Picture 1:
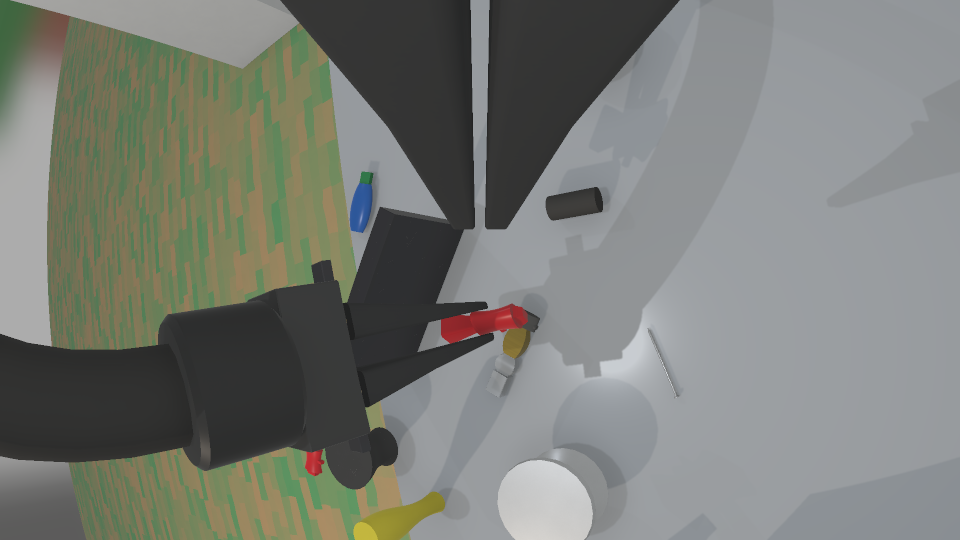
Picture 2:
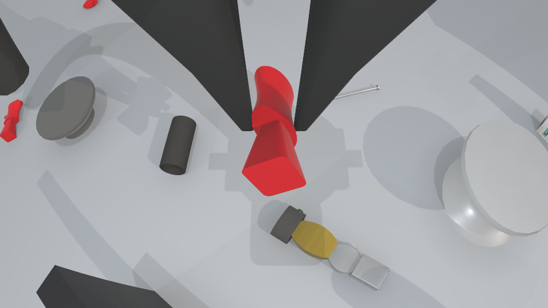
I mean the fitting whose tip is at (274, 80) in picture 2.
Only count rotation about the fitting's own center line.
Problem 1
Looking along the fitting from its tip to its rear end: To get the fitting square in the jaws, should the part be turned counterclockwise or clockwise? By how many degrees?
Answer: 27.7 degrees counterclockwise
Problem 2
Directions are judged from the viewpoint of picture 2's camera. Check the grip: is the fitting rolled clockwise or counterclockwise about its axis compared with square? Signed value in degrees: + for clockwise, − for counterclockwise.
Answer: -27.7
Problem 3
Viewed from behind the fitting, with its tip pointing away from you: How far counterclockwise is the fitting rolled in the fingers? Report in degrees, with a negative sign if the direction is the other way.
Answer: 27.7
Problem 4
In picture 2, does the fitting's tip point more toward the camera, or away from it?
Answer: away
